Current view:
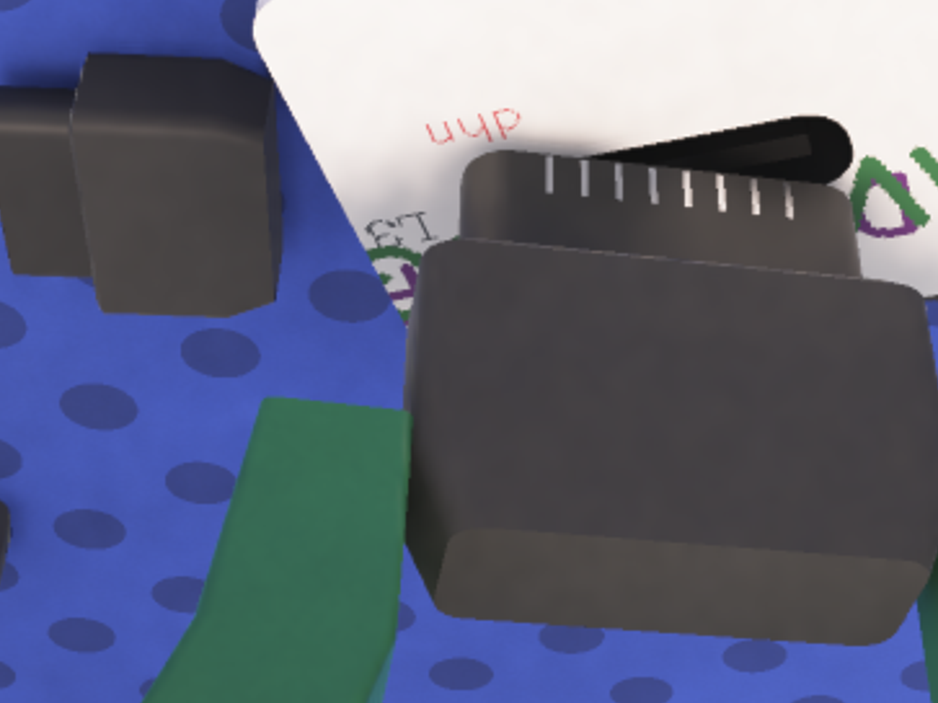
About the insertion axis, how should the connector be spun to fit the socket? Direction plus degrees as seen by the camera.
CCW 26°

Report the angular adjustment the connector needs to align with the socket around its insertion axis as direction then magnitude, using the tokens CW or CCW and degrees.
CCW 26

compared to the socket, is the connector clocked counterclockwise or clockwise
clockwise

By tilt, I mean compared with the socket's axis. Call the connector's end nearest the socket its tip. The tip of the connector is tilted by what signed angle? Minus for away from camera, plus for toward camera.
+2°

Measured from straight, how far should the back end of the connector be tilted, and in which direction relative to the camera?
2°, toward the camera

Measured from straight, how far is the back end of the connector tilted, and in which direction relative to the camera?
2°, away from the camera
